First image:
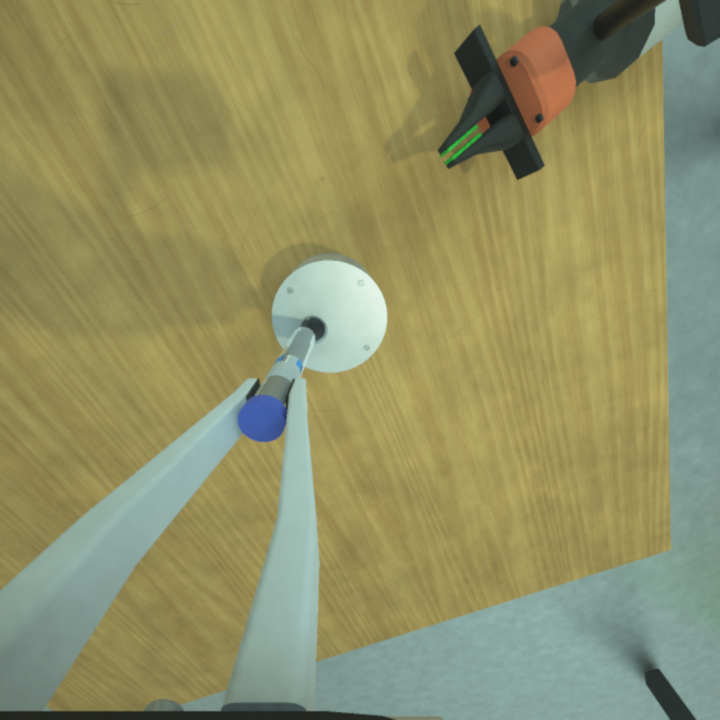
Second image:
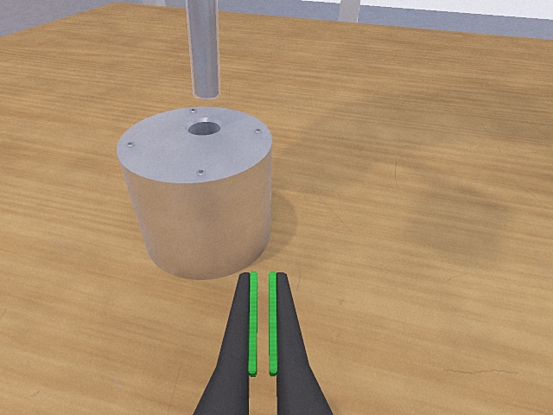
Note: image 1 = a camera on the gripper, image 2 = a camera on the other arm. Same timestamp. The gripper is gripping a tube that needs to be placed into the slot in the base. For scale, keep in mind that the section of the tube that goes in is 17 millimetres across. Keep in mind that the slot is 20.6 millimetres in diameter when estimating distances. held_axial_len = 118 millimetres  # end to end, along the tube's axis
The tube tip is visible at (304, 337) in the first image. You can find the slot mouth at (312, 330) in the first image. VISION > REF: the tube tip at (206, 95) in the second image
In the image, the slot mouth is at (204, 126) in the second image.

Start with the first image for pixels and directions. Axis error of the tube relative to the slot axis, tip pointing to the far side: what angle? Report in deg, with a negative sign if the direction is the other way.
-1
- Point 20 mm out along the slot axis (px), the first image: (310, 337)
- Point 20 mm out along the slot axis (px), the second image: (200, 96)
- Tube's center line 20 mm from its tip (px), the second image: (205, 62)
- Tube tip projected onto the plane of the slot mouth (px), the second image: (209, 123)
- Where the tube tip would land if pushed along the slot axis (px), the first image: (306, 330)
